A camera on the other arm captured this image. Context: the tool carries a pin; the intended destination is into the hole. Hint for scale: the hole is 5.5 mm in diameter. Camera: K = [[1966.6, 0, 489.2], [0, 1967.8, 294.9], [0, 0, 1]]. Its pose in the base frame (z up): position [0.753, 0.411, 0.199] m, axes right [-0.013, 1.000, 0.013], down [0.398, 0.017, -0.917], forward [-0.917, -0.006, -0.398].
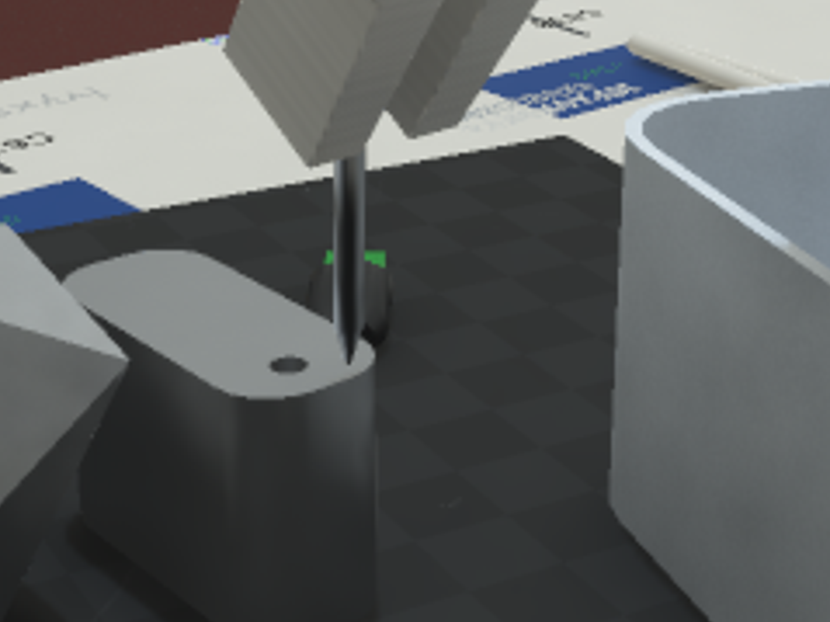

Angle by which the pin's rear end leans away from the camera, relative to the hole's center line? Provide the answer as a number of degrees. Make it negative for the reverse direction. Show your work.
Tip at (348, 364)
20 mm back along its center line: (349, 229)
If it were straight, that would be at (345, 227)
The difference has a component of 1.9 px closer to the camera
At about 2.78 px/mm, that's 1.9 / 2.78 = 0.7 mm
Its rear end leans asin(0.7 / 20) = 2° that way, so its tip points farther from the camera
Answer: -2
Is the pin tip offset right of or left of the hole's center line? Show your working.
Tip at (348, 364), hole at (288, 365)
Gap along the axis ≈ 2.6 mm
Pushed straight in, it lands at (348, 381)
Its miss has a component of 59.4 px right
Scale that way ≈ 7.27 px/mm
Offset = 59.4 / 7.27 = 8.2 mm
Answer: right
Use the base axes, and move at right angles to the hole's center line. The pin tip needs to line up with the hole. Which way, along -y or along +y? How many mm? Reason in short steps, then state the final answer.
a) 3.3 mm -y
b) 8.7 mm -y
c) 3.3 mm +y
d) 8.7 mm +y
Move right ≈ -8.2 mm, along [-0.10, 0.99, 0.00]
Move farther from the camera ≈ 5.6 mm, along [-0.99, -0.10, 0.00]
y: -8.2 × 0.99 + 5.6 × -0.1 = -8.7 mm
Answer: b
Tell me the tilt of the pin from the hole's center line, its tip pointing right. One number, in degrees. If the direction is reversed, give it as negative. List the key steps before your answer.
Tip at (348, 364)
20 mm back along its center line: (349, 229)
If it were straight, that would be at (345, 227)
The difference has a component of 3.1 px right
At about 7.58 px/mm, that's 3.1 / 7.58 = 0.4 mm
Its rear end leans asin(0.4 / 20) = 1° that way, so its tip points left
Answer: -1
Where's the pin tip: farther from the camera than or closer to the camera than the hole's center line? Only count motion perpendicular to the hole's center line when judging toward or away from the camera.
closer
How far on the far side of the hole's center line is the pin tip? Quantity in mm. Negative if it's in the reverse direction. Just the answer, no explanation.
-5.6
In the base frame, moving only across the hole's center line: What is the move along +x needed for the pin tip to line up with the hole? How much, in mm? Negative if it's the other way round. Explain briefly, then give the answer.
Move right ≈ -8.2 mm, along [-0.10, 0.99, 0.00]
Move farther from the camera ≈ 5.6 mm, along [-0.99, -0.10, 0.00]
x: -8.2 × -0.1 + 5.6 × -0.99 = -4.7 mm
Answer: -4.7
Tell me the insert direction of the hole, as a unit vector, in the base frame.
[0.00, 0.00, -1.00]
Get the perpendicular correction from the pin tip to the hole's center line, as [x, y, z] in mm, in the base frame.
[-4.8, -8.7, 0.0]
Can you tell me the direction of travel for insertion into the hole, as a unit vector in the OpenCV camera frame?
[-0.01, 0.92, 0.40]
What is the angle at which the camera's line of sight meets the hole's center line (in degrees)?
65
